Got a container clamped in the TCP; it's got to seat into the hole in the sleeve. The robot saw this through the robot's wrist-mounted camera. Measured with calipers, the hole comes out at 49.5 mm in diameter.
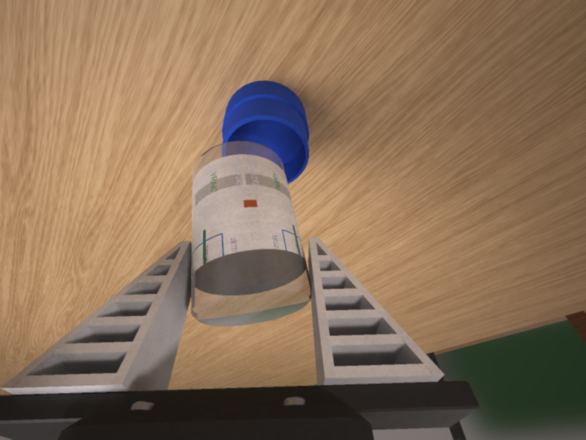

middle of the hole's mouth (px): (266, 156)
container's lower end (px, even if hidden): (239, 173)
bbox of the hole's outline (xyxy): [225, 119, 305, 186]
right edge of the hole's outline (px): (304, 160)
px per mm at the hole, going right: 1.6
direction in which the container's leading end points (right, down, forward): [-0.19, -0.83, 0.53]
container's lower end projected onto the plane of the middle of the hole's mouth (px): (243, 144)
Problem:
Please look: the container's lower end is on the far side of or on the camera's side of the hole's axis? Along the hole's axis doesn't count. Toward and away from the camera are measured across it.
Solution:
camera's side
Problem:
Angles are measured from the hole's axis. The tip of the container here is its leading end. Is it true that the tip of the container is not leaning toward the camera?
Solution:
No
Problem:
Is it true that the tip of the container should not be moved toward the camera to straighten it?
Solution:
Yes
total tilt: 11°
